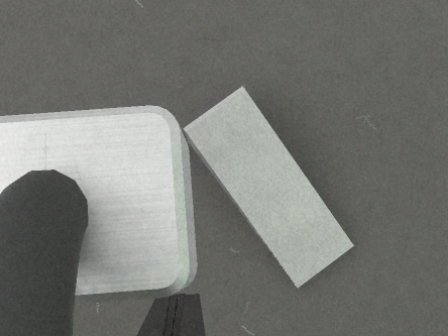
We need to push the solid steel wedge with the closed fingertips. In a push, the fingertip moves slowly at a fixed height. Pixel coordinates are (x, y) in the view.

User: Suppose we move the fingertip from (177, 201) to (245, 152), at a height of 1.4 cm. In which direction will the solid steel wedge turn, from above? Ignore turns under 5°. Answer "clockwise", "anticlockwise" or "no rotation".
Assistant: clockwise
